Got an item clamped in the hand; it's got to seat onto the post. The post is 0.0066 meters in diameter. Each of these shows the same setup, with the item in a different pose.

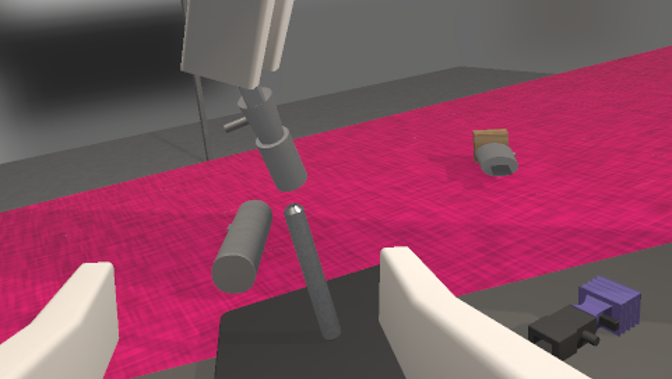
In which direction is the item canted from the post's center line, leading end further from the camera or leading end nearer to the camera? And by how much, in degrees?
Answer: 18 degrees further
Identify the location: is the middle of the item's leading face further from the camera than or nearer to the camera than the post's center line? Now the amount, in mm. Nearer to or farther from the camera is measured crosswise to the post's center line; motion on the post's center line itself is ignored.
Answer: 6.9 mm further

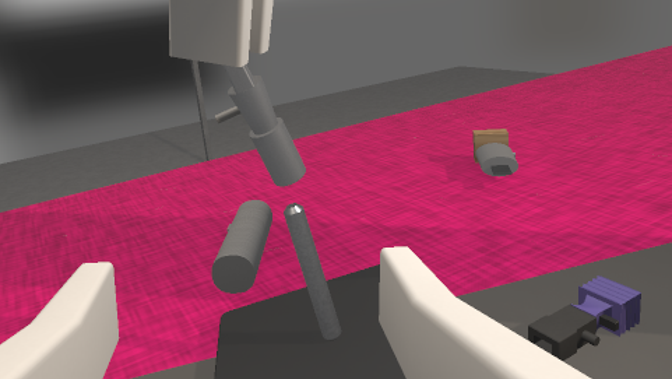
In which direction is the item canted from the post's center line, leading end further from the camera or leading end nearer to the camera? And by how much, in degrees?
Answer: 10 degrees further
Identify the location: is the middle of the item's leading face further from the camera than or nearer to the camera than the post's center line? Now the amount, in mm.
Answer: 0.5 mm further

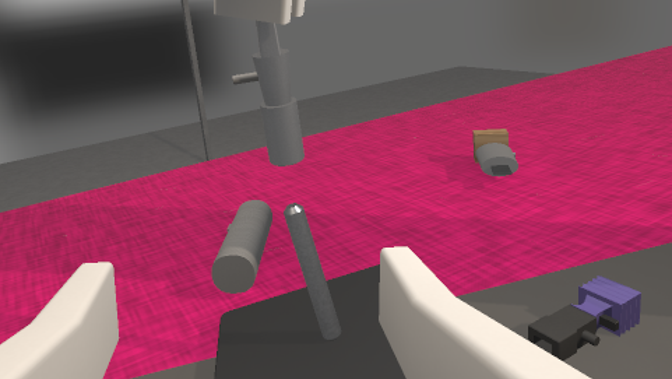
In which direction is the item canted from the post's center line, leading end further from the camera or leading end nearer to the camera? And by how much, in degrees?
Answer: 6 degrees further
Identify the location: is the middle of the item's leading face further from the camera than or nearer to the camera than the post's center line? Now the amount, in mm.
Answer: 1.1 mm nearer

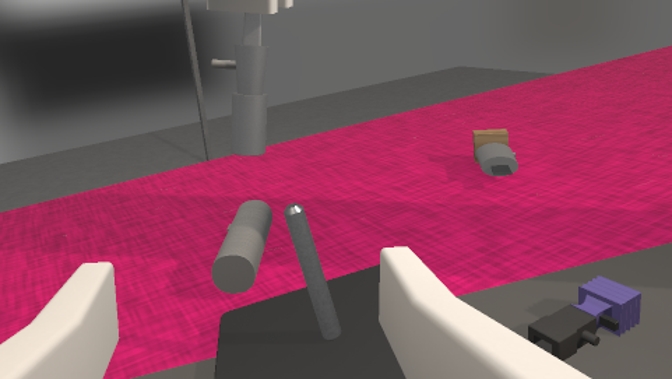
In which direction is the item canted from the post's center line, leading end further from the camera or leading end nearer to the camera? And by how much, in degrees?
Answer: 3 degrees nearer
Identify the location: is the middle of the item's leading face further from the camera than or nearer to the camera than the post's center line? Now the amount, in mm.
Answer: 4.8 mm further

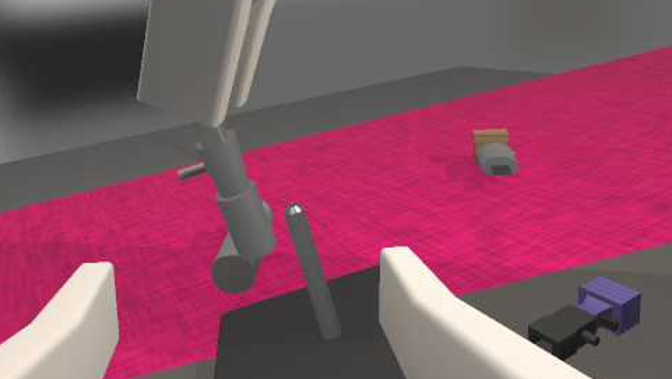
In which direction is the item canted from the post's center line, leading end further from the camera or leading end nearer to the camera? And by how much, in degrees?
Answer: 5 degrees further
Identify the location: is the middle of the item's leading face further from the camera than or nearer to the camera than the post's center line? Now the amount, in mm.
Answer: 23.3 mm nearer

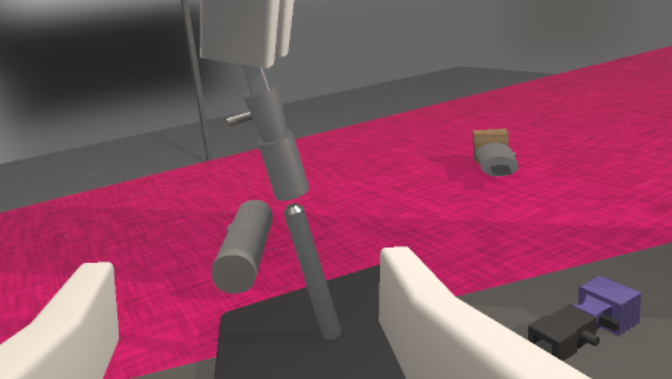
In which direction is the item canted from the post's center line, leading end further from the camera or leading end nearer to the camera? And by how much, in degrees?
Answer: 0 degrees
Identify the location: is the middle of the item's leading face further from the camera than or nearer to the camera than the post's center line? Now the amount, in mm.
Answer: 3.1 mm nearer

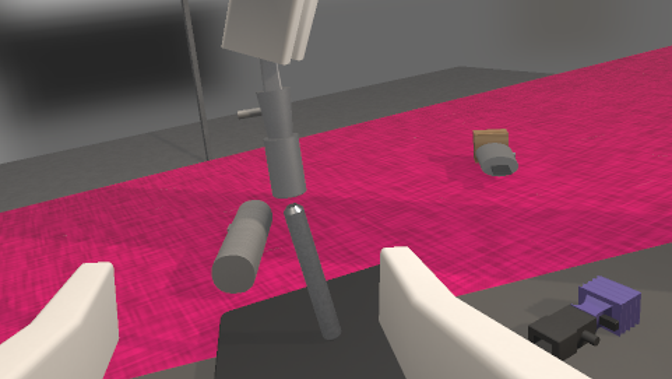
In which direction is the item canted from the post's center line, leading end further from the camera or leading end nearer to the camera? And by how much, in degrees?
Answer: 4 degrees nearer
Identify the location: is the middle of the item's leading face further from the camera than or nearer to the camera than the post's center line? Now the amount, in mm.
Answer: 1.1 mm further

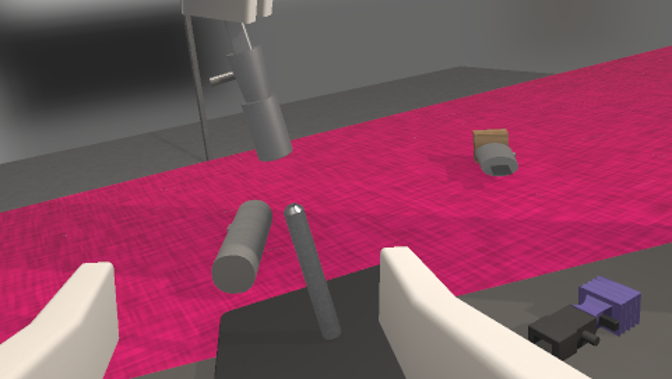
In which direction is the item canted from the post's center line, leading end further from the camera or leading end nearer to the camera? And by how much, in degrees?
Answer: 0 degrees
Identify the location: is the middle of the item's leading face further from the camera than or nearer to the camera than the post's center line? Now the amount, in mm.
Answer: 0.0 mm
